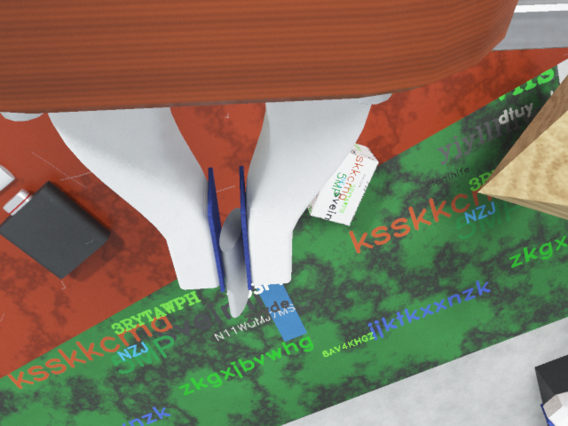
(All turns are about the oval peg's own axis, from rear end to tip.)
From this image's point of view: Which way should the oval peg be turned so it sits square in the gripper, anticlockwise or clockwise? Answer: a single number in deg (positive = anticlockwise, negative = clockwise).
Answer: 15
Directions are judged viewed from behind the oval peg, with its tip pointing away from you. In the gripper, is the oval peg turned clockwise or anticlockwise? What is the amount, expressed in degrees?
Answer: clockwise, 15°
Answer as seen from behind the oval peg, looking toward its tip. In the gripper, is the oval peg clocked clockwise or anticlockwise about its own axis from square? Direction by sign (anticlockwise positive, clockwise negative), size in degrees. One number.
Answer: -15
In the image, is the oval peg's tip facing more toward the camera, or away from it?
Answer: away
